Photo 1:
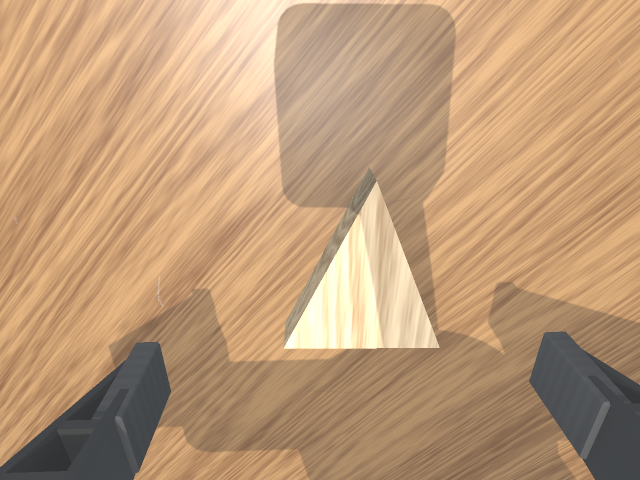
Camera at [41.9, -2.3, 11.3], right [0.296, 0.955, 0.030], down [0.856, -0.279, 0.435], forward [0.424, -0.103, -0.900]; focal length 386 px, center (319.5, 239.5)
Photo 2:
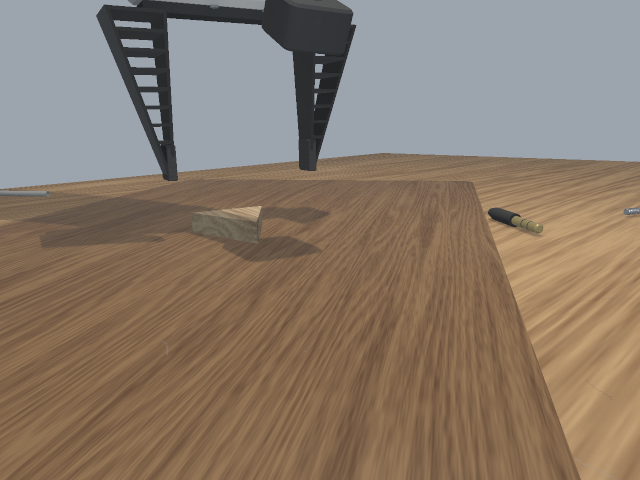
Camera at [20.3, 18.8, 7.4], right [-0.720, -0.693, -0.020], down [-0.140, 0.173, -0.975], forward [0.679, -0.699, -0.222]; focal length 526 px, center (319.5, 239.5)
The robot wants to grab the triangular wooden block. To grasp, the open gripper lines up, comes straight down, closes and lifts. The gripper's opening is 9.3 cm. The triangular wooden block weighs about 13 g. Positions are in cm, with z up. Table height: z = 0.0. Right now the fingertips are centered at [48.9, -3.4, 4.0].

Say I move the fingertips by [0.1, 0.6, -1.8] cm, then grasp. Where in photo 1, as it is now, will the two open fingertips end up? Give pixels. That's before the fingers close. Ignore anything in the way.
[206, 318] and [521, 310]

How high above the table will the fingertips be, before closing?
2.1 cm

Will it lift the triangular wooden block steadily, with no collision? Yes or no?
No

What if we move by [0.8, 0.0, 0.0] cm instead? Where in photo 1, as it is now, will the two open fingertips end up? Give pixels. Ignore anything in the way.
[180, 389] and [536, 379]

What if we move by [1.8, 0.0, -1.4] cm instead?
[209, 374] and [513, 366]

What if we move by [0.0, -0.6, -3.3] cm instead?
[182, 297] and [462, 290]

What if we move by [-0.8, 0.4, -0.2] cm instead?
[169, 333] and [544, 323]

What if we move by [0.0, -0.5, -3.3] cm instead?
[184, 297] and [466, 291]
